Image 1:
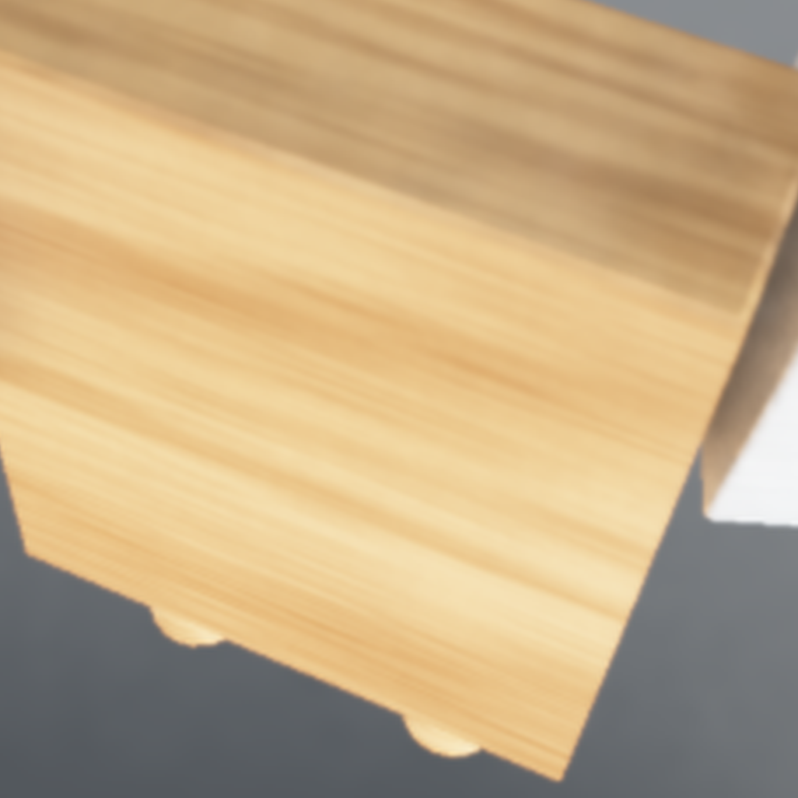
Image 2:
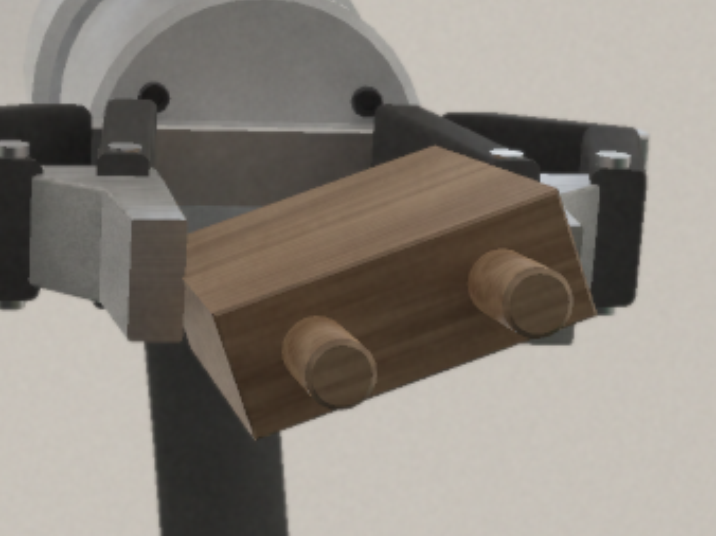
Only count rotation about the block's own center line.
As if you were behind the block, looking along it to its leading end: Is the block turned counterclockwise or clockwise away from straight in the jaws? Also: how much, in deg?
21° clockwise
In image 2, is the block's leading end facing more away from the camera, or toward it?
Toward
